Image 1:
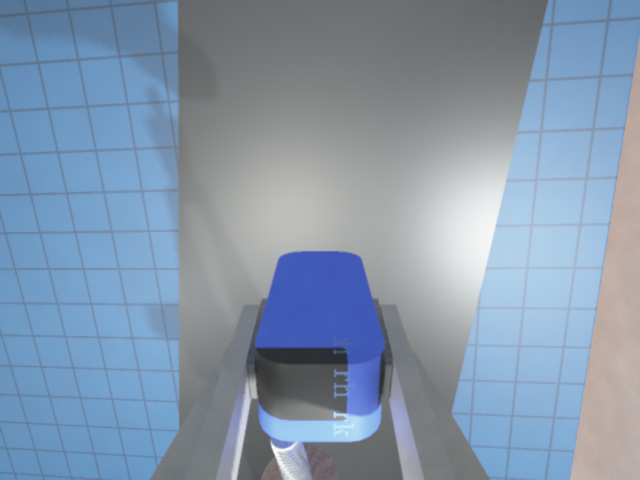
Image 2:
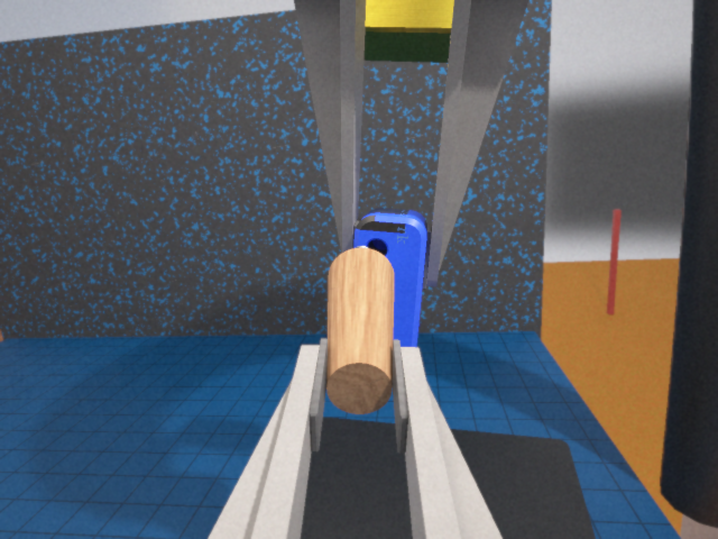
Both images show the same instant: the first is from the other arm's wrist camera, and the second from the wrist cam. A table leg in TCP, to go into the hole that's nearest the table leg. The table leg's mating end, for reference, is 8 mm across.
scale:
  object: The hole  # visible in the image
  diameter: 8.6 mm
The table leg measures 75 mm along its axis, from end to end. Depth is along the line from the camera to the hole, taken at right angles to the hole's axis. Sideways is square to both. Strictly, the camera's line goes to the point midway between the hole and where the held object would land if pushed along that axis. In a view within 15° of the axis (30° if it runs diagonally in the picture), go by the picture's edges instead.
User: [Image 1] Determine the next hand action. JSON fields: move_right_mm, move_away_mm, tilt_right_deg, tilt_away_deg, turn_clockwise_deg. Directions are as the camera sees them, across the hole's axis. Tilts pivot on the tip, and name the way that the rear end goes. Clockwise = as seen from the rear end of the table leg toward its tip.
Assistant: {"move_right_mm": 4.3, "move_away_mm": -0.2, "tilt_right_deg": -10, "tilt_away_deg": -8, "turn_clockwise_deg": 0}
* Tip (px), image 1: [284, 435]
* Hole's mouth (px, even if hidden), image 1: [300, 405]
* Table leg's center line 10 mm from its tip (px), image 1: [292, 459]
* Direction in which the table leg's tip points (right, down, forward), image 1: [-0.16, -0.87, -0.46]
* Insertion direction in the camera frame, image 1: [0.00, -0.95, -0.32]
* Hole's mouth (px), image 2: [376, 250]
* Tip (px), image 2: [361, 255]
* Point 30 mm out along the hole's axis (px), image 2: [364, 271]
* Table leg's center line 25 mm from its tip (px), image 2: [361, 286]
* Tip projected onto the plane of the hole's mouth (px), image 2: [365, 249]
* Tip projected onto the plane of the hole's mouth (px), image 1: [283, 405]
